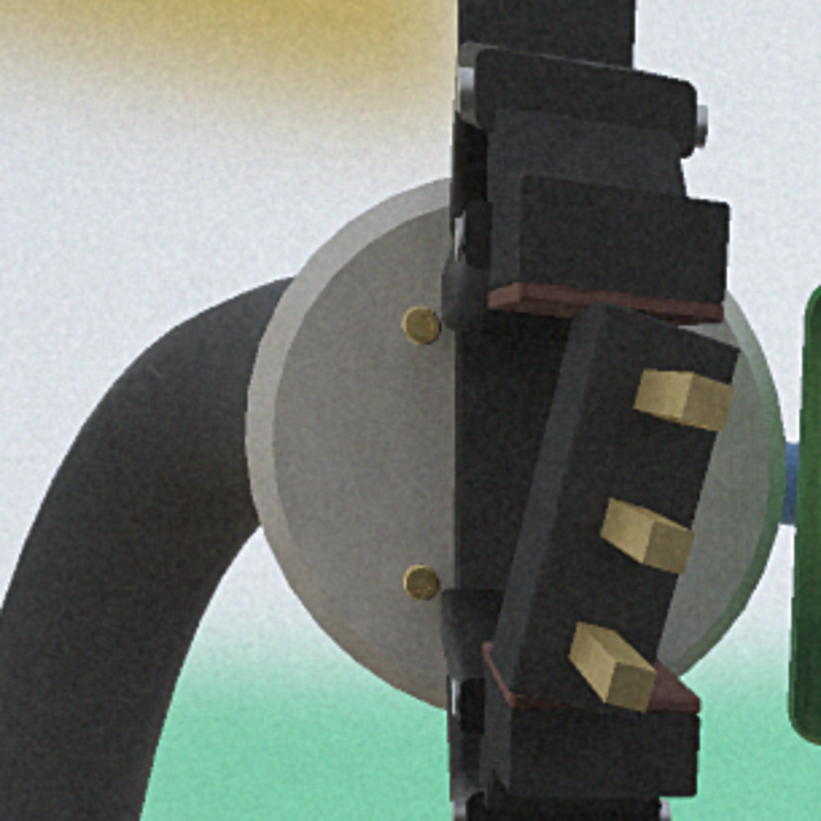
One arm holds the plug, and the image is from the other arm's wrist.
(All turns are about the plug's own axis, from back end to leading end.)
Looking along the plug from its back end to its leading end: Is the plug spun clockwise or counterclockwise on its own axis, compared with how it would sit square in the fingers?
counterclockwise

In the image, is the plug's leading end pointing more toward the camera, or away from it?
toward

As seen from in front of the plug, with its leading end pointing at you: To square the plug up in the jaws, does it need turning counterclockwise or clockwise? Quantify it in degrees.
counterclockwise, 13°
